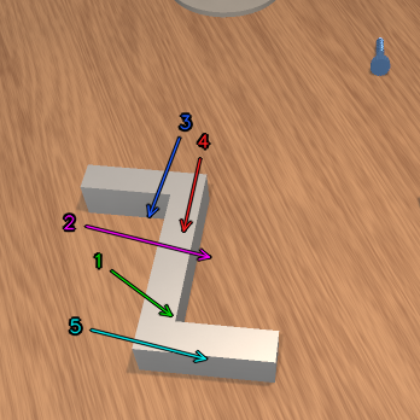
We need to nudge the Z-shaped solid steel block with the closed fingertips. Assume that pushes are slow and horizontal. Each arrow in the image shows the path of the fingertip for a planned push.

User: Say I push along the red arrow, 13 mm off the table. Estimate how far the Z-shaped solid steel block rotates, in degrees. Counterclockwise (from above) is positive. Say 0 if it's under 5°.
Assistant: 0
